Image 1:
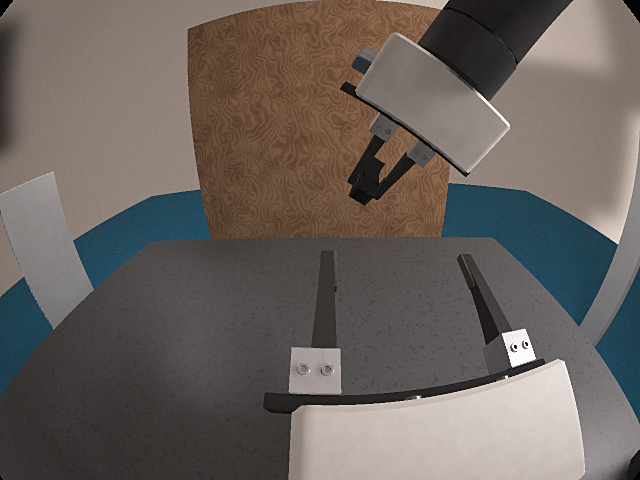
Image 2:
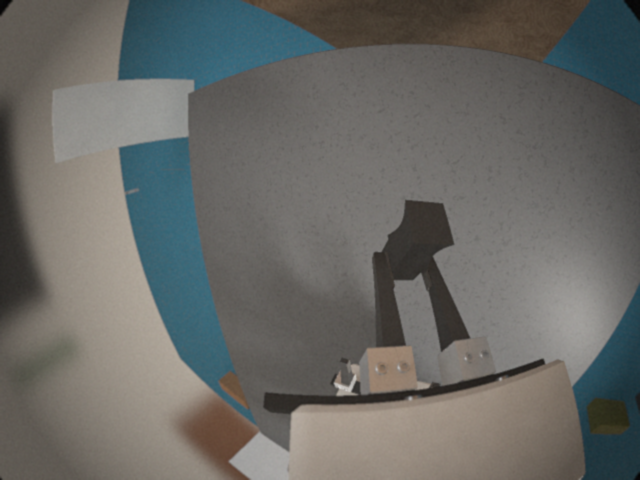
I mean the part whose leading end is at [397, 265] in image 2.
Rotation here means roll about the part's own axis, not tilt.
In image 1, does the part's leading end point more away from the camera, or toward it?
toward
